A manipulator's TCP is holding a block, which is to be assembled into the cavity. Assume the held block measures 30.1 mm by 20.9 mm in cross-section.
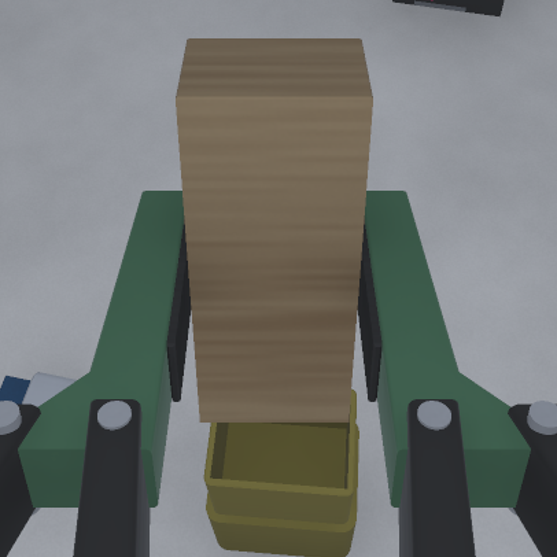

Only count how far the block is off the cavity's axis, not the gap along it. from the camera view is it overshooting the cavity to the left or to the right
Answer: to the left

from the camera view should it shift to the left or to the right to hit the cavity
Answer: to the right

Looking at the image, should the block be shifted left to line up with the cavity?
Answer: No

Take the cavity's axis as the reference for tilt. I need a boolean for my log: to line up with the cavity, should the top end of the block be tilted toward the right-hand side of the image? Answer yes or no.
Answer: no

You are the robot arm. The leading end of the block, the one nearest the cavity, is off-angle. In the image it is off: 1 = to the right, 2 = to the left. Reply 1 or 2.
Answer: 2

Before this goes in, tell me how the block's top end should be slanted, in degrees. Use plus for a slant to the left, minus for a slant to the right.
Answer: +3°

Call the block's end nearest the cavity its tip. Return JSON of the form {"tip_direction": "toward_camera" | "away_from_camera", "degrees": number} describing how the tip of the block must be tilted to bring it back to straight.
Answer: {"tip_direction": "away_from_camera", "degrees": 20}

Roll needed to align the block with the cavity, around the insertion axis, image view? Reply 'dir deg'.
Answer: cw 5

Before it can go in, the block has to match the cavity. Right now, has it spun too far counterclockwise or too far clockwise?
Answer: counterclockwise

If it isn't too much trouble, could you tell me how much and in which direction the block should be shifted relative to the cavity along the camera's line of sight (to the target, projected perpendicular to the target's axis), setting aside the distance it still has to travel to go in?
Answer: 0.8 mm toward the camera
